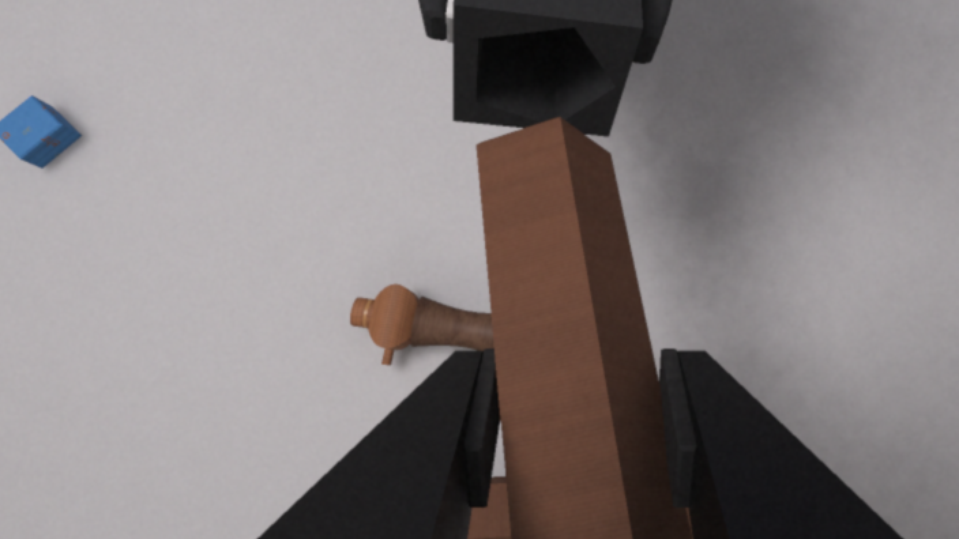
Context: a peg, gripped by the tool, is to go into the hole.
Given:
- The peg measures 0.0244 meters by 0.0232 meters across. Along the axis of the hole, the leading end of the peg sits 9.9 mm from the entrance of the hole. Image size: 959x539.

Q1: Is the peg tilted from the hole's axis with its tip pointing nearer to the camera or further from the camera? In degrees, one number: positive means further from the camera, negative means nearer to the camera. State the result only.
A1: -1
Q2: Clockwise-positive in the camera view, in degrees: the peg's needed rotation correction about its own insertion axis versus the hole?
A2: 9°
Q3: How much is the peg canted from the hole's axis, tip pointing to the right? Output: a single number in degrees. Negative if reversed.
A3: -9
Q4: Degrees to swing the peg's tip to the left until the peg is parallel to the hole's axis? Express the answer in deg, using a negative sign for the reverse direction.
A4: -9
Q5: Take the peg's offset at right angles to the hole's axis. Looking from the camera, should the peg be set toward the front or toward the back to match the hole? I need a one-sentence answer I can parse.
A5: It should be set toward the front.
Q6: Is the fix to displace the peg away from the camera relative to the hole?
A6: No
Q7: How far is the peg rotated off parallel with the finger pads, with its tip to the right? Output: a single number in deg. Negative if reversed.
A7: -9
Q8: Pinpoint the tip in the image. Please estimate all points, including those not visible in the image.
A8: [539, 158]
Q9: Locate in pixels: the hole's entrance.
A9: [540, 78]
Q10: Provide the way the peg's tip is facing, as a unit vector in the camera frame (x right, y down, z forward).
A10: [-0.15, -0.85, 0.50]
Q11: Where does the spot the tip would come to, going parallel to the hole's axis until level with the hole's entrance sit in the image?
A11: [541, 115]
